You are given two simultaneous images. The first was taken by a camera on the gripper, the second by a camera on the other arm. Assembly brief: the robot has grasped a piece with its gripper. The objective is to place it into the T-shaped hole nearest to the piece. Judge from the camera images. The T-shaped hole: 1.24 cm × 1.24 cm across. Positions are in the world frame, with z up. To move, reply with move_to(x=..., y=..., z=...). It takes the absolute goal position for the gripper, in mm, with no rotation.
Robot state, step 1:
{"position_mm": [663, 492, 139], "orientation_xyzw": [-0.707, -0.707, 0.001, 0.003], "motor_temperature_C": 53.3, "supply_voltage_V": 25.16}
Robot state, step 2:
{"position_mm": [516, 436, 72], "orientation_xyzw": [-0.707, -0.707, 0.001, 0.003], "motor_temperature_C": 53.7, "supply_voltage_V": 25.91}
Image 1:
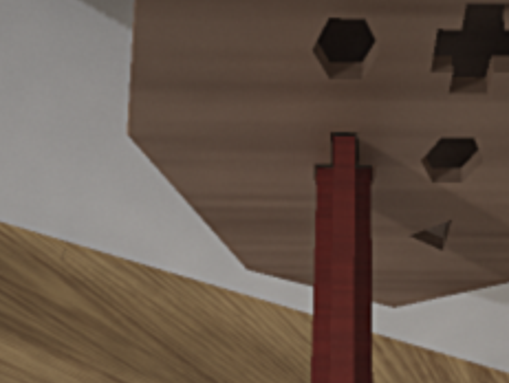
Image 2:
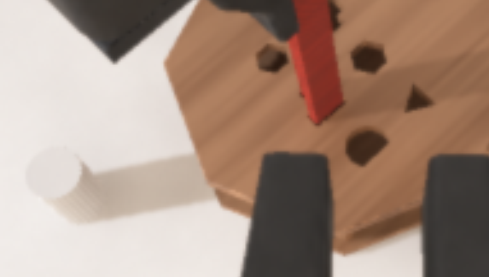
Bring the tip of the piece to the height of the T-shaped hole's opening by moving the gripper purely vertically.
move_to(x=516, y=436, z=72)
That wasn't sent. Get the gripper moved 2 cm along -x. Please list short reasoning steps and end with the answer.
Now at [516, 436, 72]
Move by [-20, 0, 0]
x: 516 - 20 = 496
y: 436 + 0 = 436
z: 72 + 0 = 72
Answer: move_to(x=496, y=436, z=72)
